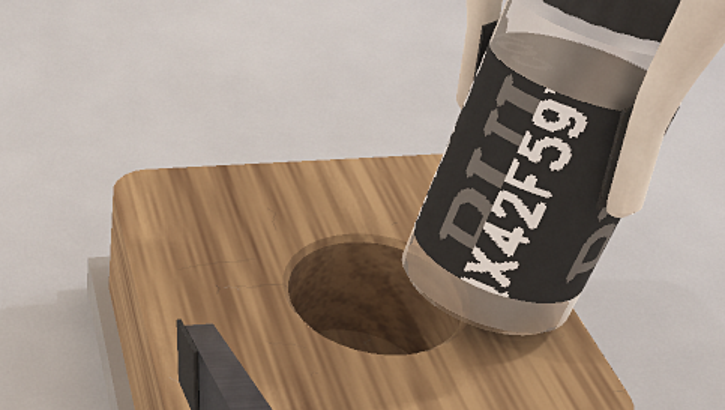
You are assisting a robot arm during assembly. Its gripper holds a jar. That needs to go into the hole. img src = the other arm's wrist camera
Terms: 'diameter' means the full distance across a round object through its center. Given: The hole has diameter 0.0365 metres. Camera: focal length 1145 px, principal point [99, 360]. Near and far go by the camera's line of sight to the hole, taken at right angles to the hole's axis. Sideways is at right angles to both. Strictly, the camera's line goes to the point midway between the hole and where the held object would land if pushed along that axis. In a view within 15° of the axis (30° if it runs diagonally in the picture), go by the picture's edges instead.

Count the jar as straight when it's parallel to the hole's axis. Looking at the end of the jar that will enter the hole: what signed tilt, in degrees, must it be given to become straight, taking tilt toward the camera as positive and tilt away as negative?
-11°

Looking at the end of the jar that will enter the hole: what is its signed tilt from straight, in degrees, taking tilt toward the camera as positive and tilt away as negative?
11°

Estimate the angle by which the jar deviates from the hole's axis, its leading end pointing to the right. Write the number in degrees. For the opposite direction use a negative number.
-6

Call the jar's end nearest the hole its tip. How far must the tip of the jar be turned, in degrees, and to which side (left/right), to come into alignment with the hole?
6 degrees, right
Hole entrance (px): [375, 291]
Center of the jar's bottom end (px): [480, 290]
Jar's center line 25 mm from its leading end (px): [530, 184]
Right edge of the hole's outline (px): [462, 314]
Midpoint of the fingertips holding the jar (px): [540, 157]
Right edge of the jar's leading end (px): [554, 317]
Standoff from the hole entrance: 3 mm
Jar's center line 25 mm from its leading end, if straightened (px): [515, 191]
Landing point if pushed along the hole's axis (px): [476, 303]
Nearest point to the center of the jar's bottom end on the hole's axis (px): [379, 278]
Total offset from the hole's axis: 21 mm
